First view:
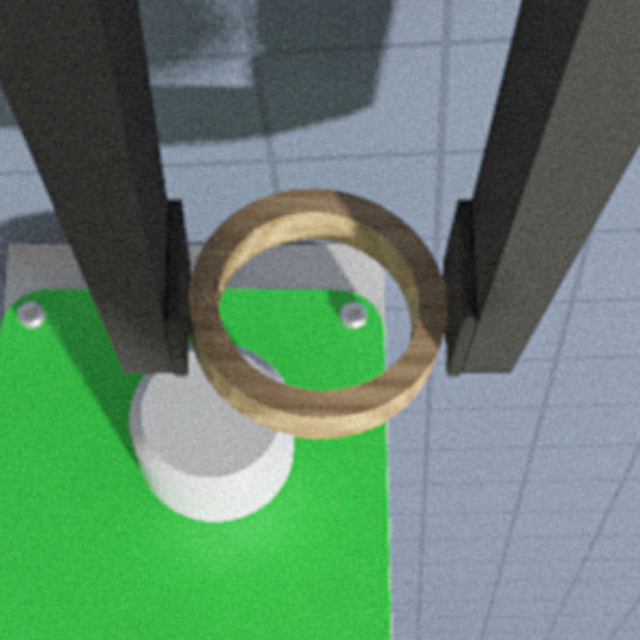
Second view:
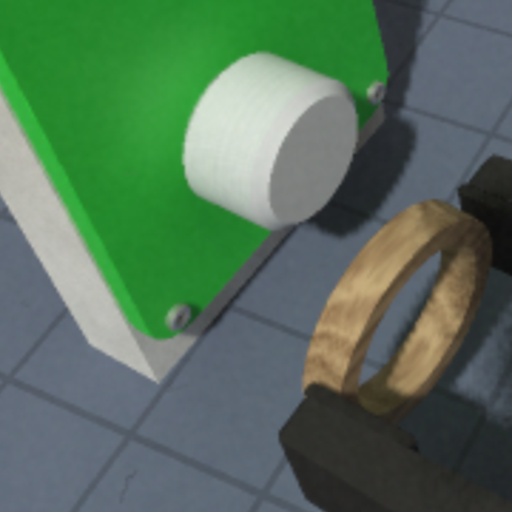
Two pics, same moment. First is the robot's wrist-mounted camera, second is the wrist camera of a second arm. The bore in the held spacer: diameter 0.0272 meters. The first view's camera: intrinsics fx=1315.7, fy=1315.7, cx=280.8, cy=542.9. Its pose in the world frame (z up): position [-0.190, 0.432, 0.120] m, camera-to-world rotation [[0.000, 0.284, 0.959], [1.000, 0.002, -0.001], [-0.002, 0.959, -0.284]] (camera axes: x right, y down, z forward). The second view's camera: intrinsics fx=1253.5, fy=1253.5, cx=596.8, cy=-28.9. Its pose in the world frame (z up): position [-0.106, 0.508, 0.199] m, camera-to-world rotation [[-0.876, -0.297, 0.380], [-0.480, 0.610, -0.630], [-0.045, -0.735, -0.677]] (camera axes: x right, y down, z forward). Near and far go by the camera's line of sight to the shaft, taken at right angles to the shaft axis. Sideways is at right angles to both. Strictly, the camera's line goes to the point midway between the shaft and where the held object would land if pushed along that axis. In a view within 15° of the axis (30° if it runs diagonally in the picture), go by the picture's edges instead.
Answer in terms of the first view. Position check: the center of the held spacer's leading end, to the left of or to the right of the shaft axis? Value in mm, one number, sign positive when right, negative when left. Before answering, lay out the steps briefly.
Leading end at (314, 323), shaft at (211, 412)
Gap along the axis ≈ 24.5 mm
Pushed straight on, it lands at (310, 392)
Its miss has a component of 100.4 px right
Scale that way ≈ 6.36 px/mm
Offset = 100.4 / 6.36 = 15.8 mm
Answer: 15.8
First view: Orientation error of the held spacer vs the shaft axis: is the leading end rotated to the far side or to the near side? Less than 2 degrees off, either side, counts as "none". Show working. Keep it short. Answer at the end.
If it were straight, the held spacer would be seen about 26° from end-on
It's seen about 29° from end-on
Its tail end leans 29 - 26 = 3° to the far side, so its leading end points to the near side
Answer: near side
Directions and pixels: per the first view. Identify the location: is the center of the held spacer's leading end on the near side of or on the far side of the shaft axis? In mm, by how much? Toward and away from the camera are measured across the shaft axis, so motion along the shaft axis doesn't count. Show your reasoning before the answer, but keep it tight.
The first view: leading end at (314, 323), shaft at (211, 412)
The second view: leading end at (384, 306), shaft at (315, 159)
Let g be the gap along the axis, d the offset away from the first view's camera, and s the offset to the right in the first view
s ≈ 15.8 mm
In the first view it looks 10.3 mm out along the axis: 0.38 g + 0.92 d - 0.09 s = 10.3
In the second view it looks 18.6 mm out along the axis: 0.86 g + 0.46 d - 0.23 s = 18.6
Solving: g = 24.4 mm, d = 2.6 mm
Answer: 2.6 mm to the far side
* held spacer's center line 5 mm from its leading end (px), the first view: (317, 306)
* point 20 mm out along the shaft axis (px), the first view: (203, 358)
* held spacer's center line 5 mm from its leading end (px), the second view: (411, 322)
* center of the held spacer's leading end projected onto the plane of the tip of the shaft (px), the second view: (256, 244)
